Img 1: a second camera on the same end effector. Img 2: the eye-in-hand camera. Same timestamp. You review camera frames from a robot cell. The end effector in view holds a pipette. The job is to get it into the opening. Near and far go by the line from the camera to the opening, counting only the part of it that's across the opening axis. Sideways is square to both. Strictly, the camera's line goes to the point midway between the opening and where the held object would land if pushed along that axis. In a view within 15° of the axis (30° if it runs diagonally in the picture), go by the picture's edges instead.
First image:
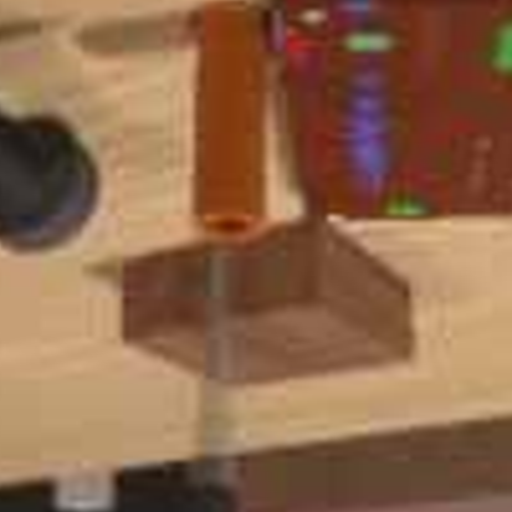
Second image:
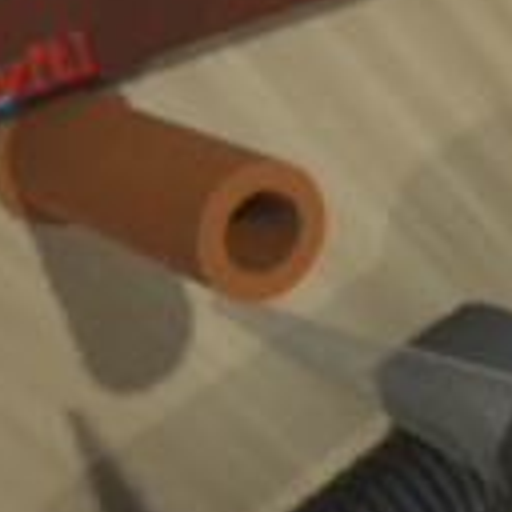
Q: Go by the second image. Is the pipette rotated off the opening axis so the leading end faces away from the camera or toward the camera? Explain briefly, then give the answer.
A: If it were straight, the pipette would be seen about 33° from end-on
It's seen about 35° from end-on
Its rear end leans 35 - 33 = 2° away from the camera, so its leading end points toward the camera
So: Toward

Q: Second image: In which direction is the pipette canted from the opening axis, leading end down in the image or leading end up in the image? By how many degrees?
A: Down, 2°

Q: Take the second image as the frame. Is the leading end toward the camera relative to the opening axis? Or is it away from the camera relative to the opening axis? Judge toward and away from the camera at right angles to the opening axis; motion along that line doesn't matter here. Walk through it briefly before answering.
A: The second image: leading end at (218, 302), opening at (263, 231)
The first image: leading end at (217, 249), opening at (228, 226)
Let g be the gap along the axis, d the offset away from the second image's camera, and s the offset downward in the second image
s ≈ 7.4 mm
In the second image it looks -1.0 mm out along the axis: 0.55 g + 0.83 d - 0.03 s = -1.0
In the first image it looks 4.2 mm out along the axis: 0.92 g + 0.31 d - 0.23 s = 4.2
Solving: g = 8.7 mm, d = -6.7 mm
So: Toward
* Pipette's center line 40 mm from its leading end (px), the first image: (214, 471)
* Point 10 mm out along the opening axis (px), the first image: (228, 276)
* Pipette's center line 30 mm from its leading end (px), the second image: (426, 393)
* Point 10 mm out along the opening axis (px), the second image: (319, 254)
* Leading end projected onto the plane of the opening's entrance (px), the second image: (172, 280)
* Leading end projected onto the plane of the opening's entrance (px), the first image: (218, 206)

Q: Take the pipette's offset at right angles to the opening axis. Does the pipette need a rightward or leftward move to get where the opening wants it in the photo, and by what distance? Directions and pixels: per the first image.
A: Rightward, 2.0 mm

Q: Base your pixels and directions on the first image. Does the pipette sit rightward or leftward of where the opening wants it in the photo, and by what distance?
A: Leftward, 2.0 mm
